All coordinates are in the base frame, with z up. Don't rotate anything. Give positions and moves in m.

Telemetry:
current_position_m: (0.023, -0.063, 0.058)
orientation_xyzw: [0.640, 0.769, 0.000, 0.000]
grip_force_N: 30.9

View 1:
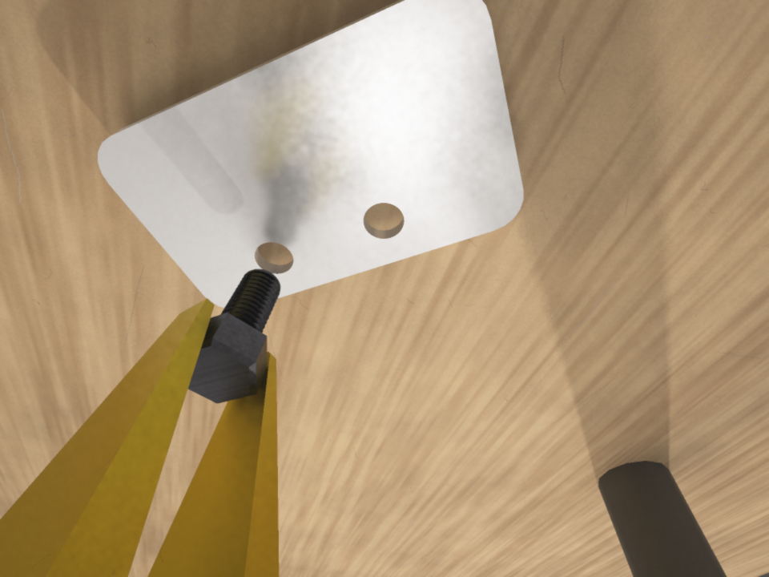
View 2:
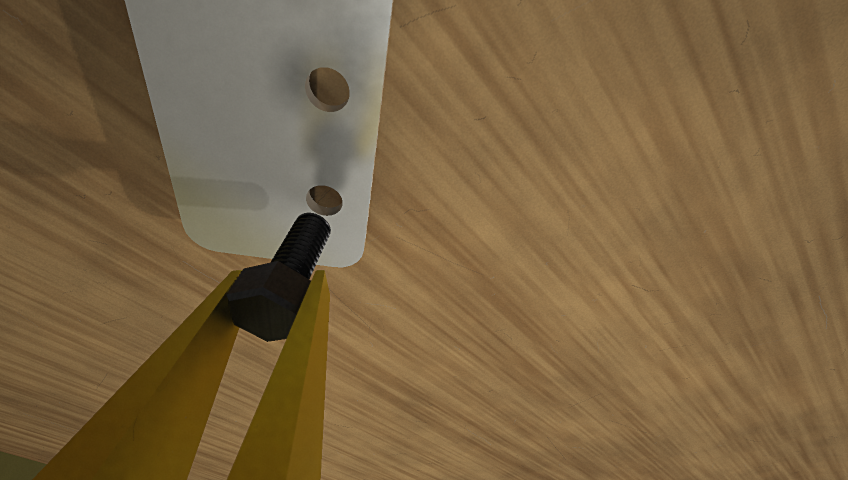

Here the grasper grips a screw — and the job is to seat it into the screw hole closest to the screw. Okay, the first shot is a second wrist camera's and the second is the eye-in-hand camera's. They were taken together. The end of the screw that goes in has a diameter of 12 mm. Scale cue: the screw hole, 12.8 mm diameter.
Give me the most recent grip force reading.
30.9 N

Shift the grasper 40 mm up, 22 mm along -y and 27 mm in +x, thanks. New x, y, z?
(0.050, -0.085, 0.098)
